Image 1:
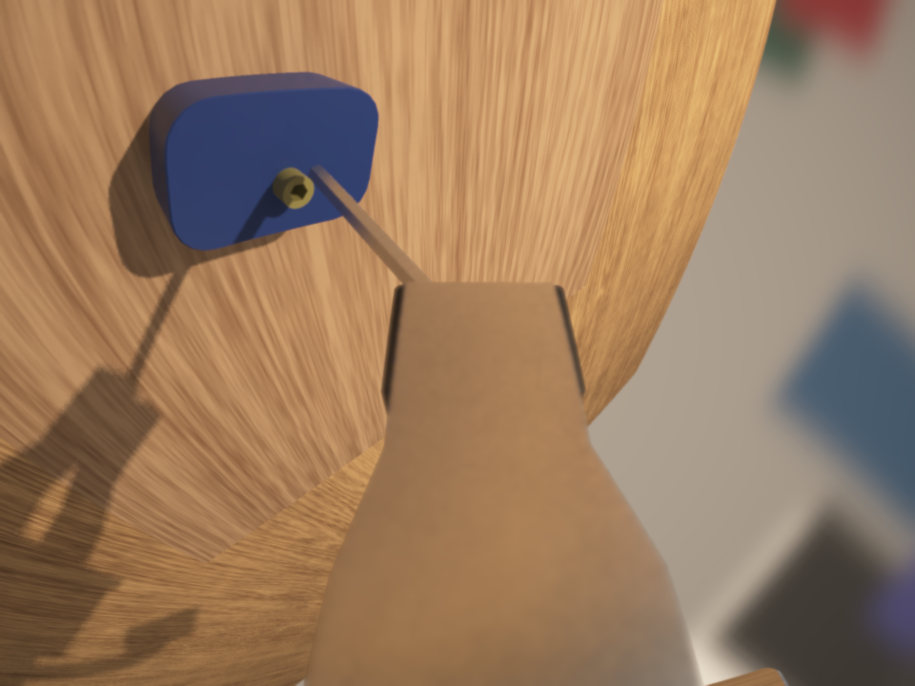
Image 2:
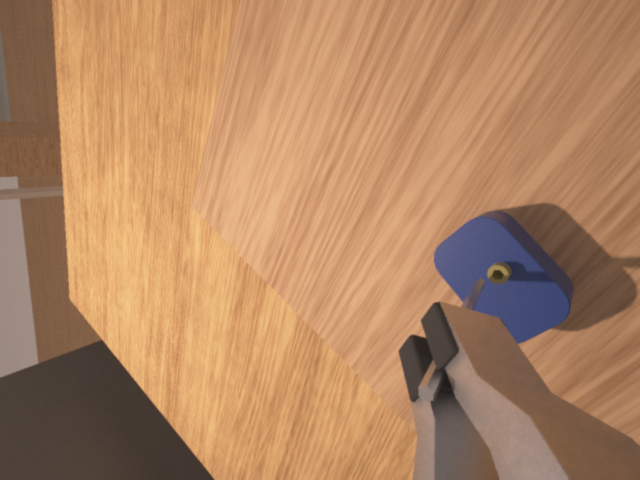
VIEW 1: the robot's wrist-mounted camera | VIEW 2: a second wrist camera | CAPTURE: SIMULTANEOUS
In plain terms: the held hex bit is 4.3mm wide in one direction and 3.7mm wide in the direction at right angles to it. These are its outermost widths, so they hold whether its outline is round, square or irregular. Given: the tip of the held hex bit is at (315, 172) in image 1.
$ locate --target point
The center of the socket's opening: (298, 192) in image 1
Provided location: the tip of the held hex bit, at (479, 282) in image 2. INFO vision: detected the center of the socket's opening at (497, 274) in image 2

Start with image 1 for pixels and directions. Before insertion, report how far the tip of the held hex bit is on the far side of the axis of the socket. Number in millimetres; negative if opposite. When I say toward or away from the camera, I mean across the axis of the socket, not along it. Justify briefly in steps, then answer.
Image 1: tip at (315, 172), socket at (298, 192)
Image 2: tip at (479, 282), socket at (497, 274)
Let g be the gap along the axis, d the offset away from image 1's camera, and s the offset downward in image 1
s ≈ -6.0 mm
In image 1 it looks 0.0 mm out along the axis: 0.59 g + 0.81 d + 0.04 s = 0.0
In image 2 it looks 7.0 mm out along the axis: 0.34 g - 0.78 d - 0.53 s = 7.0
Solving: g = 4.5 mm, d = -3.0 mm
Answer: -3.0
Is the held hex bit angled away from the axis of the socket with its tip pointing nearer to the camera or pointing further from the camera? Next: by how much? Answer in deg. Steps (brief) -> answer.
If it were straight, the held hex bit would be seen about 36° from end-on
It's seen about 35° from end-on
Its rear end leans 36 - 35 = 1° nearer to the camera, so its tip points further from the camera
Answer: further, 1°
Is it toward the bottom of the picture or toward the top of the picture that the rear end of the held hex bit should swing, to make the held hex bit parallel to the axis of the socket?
up
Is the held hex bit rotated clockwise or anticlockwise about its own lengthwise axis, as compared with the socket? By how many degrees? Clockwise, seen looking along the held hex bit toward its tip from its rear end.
anticlockwise, 16°
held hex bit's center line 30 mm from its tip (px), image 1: (381, 243)
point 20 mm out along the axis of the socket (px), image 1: (341, 229)
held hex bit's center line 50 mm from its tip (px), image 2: (455, 332)
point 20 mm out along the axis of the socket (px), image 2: (485, 288)
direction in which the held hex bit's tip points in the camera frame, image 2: [0.51, -0.21, 0.83]
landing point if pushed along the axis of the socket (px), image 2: (482, 279)
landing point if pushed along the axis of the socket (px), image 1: (307, 166)
